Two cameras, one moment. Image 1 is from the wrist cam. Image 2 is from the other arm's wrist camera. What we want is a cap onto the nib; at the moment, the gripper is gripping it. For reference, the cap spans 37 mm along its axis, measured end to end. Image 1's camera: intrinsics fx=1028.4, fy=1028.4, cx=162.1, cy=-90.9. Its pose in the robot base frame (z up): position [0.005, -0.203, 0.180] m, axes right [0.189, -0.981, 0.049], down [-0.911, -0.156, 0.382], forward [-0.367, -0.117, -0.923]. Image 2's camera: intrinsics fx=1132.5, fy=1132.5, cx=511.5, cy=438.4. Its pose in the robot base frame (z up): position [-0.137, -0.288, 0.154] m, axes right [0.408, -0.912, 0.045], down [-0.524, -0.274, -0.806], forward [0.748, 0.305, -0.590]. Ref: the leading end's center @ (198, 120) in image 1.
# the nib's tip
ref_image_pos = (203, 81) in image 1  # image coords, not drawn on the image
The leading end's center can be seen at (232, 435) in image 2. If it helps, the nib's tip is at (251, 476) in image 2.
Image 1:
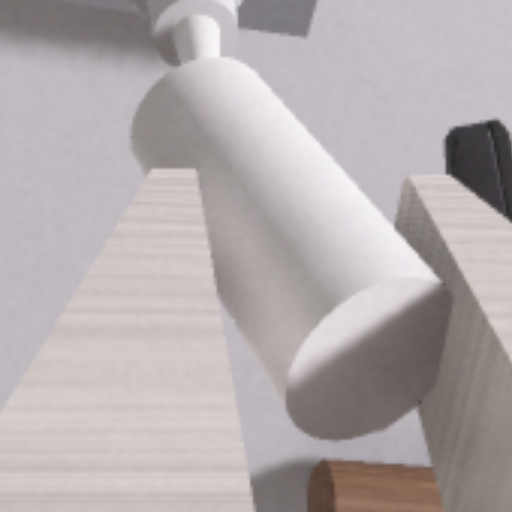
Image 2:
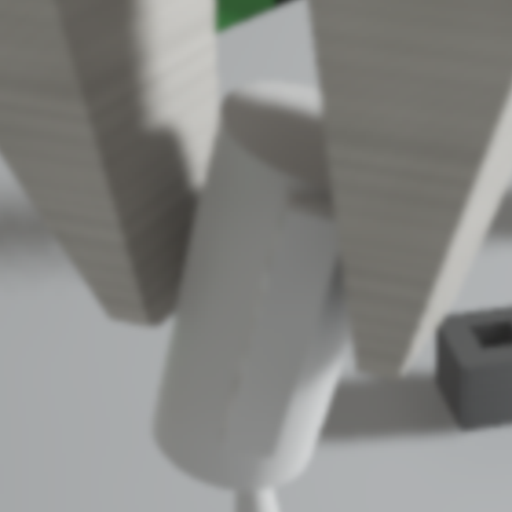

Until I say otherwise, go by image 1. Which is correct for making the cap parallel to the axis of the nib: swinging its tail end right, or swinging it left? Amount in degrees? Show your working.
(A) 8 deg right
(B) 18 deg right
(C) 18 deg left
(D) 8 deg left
Leading end at (198, 120)
30 mm back along its center line: (333, 303)
If it were straight, that would be at (227, 319)
The difference has a component of 108.5 px right
At about 11.44 px/mm, that's 108.5 / 11.44 = 9.5 mm
Its tail end leans asin(9.5 / 30) = 18° that way, so its leading end points left
Final answer: C
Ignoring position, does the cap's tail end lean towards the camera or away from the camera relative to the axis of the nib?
away
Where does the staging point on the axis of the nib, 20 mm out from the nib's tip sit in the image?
(220, 188)
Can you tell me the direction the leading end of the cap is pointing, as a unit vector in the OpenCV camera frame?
[-0.37, -0.36, 0.86]
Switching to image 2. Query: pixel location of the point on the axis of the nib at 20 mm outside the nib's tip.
(233, 320)
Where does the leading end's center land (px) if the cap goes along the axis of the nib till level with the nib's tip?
(237, 481)
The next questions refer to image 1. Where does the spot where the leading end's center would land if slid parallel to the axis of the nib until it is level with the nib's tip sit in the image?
(194, 90)
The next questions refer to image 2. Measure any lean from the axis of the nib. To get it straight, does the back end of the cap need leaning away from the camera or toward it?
Away from the camera
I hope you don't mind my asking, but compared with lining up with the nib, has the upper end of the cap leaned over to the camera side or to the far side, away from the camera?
Camera side
